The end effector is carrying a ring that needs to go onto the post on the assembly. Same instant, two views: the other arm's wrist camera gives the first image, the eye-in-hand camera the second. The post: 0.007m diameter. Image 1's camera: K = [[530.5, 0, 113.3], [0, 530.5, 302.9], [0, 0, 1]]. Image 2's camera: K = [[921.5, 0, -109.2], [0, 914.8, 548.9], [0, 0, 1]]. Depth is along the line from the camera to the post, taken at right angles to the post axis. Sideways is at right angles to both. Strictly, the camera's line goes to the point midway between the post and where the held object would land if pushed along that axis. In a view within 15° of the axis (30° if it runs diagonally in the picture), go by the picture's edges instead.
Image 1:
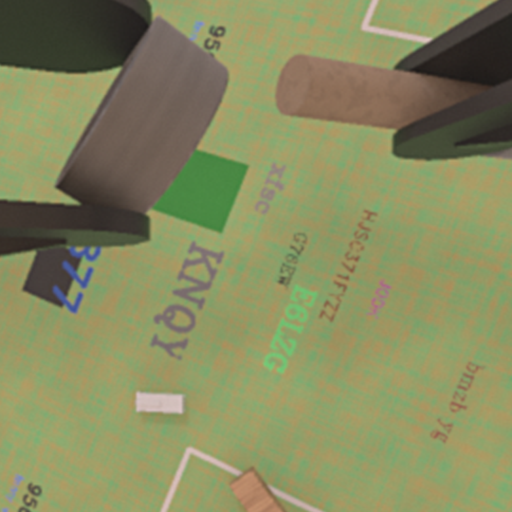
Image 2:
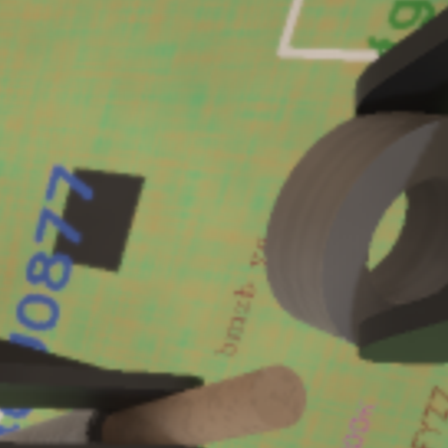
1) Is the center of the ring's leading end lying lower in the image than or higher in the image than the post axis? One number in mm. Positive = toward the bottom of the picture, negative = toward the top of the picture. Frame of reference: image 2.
-13
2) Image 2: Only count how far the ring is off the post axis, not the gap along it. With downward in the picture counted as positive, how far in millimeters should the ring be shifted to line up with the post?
+13 mm
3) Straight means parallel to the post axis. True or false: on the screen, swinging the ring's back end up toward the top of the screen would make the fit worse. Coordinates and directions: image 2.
False
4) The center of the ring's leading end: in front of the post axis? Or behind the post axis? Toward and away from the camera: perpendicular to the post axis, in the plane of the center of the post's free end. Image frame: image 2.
in front
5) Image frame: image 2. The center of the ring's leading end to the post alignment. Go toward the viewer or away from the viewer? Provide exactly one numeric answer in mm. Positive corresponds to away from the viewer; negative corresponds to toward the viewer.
3
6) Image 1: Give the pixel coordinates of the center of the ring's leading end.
(170,151)
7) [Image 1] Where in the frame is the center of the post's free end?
(292,85)
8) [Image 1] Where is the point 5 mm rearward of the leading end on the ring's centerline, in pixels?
(128,122)
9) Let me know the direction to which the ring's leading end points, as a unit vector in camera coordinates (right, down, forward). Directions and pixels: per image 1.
[0.84, 0.49, 0.25]
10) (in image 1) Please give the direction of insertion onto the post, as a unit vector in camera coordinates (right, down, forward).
[0.95, 0.00, 0.30]
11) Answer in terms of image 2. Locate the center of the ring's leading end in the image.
(355,224)
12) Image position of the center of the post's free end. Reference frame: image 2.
(279,396)
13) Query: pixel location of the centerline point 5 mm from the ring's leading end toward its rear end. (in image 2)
(397,235)
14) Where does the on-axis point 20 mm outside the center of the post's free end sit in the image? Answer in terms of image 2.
(432,358)
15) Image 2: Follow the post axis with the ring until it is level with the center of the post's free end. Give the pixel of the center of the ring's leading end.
(220,286)
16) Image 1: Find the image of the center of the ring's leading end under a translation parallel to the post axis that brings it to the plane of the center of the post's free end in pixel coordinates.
(331,167)
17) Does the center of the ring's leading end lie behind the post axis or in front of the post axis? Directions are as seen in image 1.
in front
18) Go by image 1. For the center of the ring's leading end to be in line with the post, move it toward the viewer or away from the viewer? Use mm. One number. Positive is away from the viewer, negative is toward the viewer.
11
